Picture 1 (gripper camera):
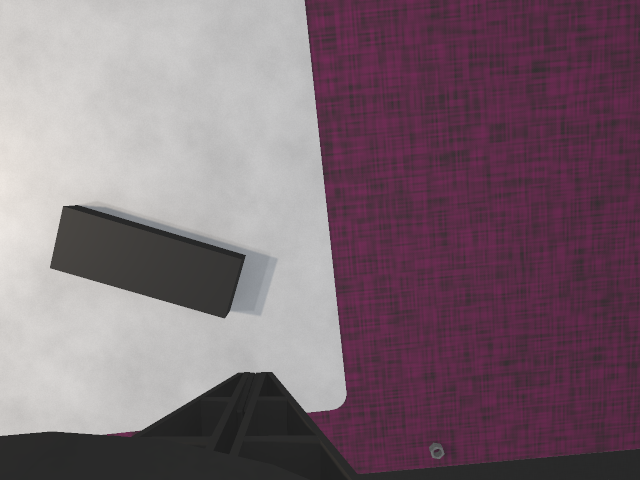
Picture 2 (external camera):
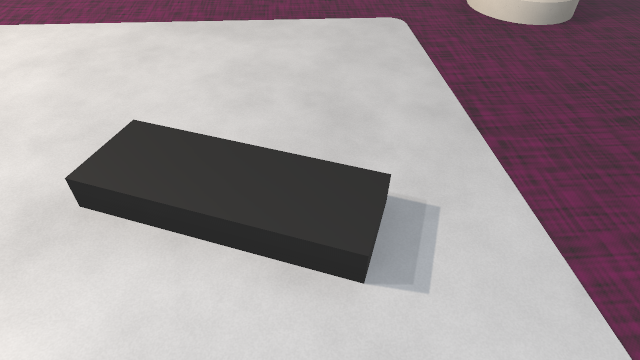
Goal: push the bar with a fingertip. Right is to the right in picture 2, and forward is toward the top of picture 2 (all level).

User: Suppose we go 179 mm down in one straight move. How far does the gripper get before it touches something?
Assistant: About 173 mm
